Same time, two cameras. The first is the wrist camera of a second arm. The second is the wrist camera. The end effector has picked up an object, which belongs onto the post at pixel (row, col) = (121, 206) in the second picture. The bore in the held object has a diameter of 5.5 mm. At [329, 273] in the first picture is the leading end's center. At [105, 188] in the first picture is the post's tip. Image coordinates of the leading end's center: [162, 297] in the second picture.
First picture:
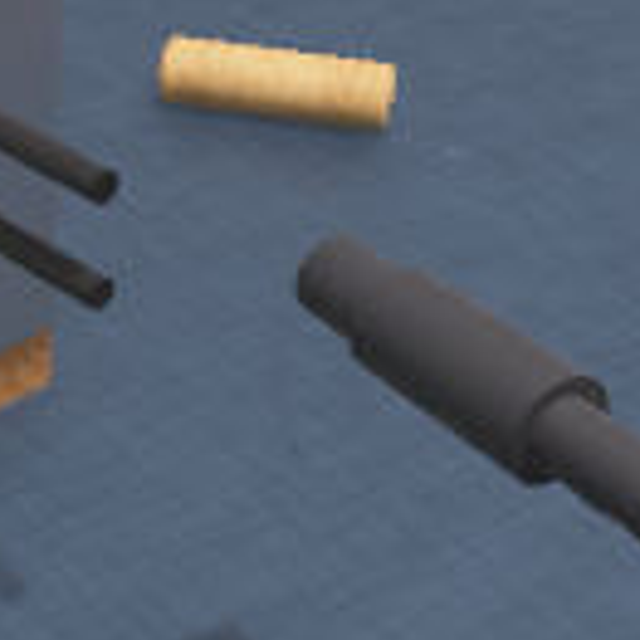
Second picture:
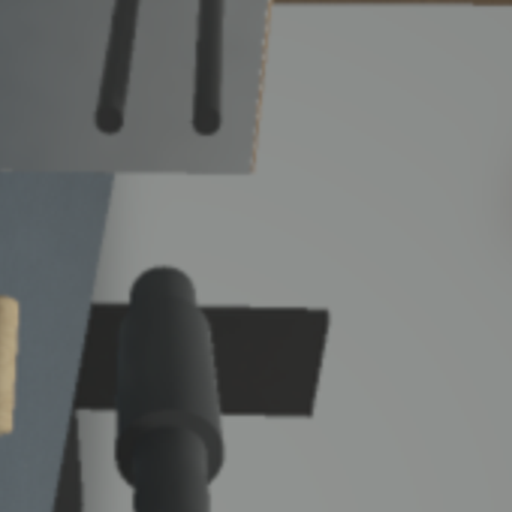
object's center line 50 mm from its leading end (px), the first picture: [584, 449]
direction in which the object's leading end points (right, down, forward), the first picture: [-0.45, -0.53, 0.72]
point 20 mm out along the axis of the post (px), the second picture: [204, 189]
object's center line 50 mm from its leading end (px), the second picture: [170, 476]
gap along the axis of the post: 2.9 cm
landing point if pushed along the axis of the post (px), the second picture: [170, 196]
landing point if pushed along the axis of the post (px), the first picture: [177, 193]

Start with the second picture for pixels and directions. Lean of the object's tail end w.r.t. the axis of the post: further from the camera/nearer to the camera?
nearer

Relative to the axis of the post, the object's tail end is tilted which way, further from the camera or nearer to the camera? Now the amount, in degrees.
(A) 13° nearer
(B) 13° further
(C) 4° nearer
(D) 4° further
A

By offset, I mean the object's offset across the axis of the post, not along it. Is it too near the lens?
No

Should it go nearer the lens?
Yes

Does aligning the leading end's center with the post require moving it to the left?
no

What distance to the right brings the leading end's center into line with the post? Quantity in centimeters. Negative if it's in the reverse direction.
0.6
